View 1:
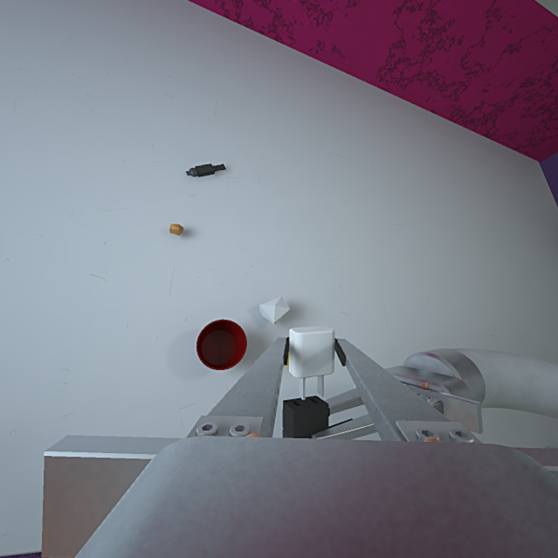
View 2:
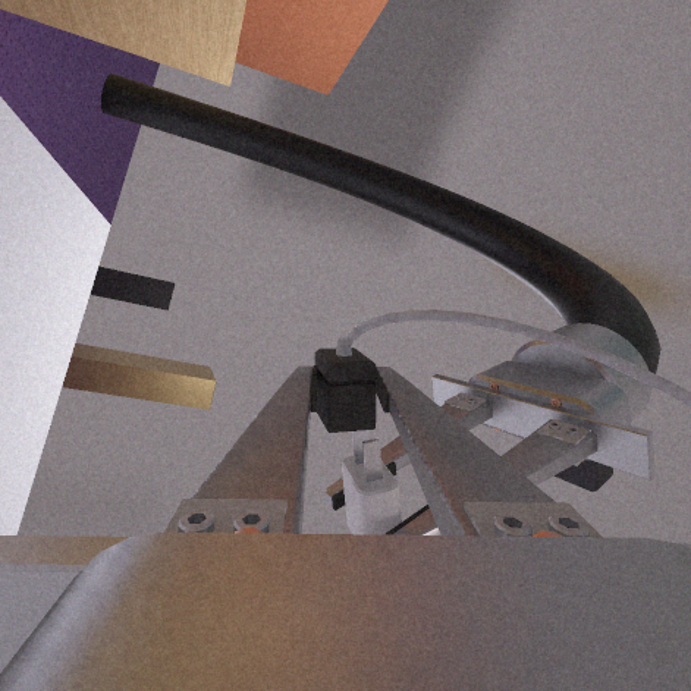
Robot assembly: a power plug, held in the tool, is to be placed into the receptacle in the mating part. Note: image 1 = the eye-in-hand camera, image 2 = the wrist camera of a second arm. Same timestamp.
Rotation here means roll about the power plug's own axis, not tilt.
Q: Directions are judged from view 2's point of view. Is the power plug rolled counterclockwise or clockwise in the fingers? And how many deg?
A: clockwise, 22.4 degrees

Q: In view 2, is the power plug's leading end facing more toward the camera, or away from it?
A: toward

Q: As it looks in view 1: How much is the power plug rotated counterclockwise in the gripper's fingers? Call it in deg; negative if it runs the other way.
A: 22.4
